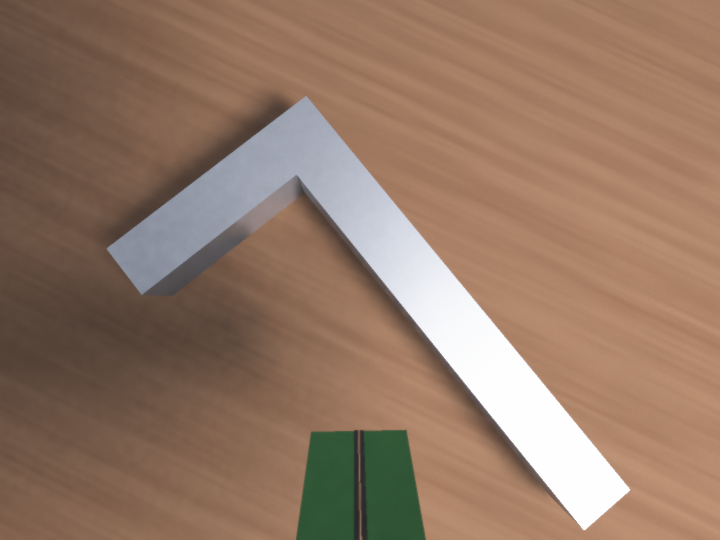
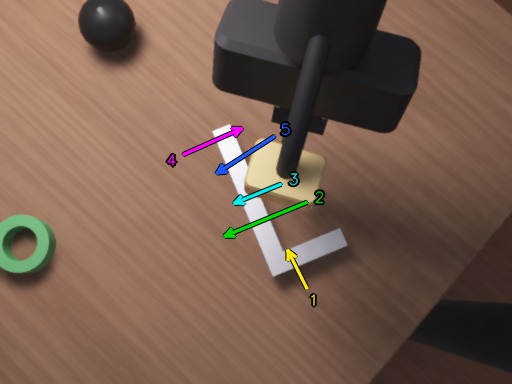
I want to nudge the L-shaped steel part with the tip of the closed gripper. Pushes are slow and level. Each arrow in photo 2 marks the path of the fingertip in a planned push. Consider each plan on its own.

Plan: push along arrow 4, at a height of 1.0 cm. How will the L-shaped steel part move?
It slides, and turns clockwise by about 20° (seen from above).

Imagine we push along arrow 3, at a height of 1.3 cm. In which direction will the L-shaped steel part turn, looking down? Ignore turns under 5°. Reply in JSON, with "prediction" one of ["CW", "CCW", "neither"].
{"prediction": "CCW"}

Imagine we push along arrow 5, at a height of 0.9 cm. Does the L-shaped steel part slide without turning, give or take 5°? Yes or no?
No
